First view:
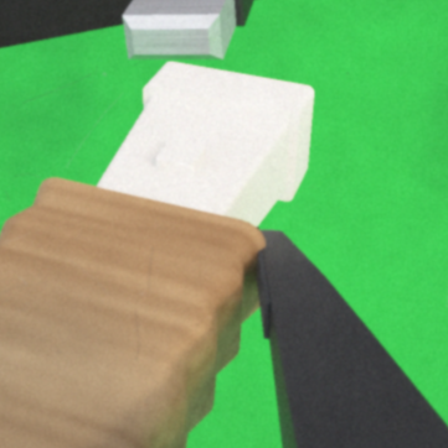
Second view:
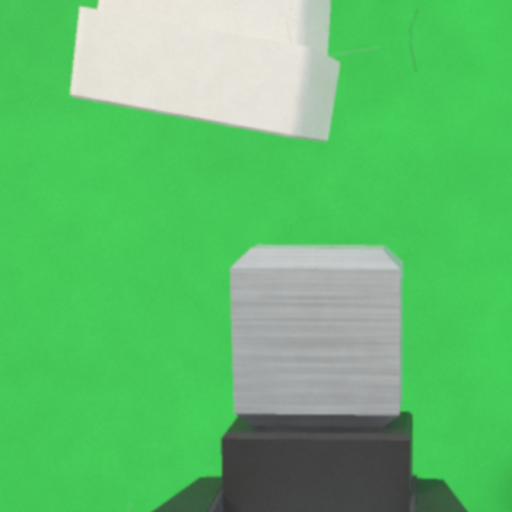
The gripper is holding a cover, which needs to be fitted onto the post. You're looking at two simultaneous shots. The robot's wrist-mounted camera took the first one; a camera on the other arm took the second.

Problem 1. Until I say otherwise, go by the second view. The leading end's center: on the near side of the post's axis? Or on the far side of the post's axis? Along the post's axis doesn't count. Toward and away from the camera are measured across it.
Far side
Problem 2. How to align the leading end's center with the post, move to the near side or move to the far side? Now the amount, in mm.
10 mm to the near side
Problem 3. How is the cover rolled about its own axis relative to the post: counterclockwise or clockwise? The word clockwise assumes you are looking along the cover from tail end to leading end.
Clockwise
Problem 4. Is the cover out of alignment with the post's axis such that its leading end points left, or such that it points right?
Left
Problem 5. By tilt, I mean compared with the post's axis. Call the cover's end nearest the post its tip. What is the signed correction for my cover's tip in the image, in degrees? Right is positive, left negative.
9.7°
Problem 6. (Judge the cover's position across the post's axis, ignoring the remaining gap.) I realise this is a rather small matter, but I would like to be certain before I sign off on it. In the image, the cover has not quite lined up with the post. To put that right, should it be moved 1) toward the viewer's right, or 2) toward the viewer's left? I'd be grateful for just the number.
1
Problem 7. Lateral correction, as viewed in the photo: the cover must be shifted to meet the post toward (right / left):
Right
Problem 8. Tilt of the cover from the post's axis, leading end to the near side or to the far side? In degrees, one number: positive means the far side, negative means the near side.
+1.8
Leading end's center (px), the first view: x=236, y=116
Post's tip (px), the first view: x=170, y=41
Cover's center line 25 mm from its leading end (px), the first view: x=185, y=191
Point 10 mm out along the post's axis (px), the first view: x=158, y=64
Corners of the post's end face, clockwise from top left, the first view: x=131, y=29, x=207, y=28, x=210, y=54, x=134, y=54
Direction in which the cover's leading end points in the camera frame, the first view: [0.36, -0.49, 0.80]
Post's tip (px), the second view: x=319, y=247
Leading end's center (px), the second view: x=205, y=120
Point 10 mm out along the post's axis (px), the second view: x=318, y=158
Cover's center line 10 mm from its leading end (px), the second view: x=217, y=35
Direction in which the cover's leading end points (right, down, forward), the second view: [-0.18, 0.96, 0.20]
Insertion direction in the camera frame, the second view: [-0.01, 0.98, 0.19]
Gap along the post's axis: 14 mm
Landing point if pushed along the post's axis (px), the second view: x=209, y=240
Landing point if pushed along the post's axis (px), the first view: x=247, y=80
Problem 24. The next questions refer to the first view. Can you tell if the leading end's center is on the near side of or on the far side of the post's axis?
Far side
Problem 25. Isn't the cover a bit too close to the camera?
No
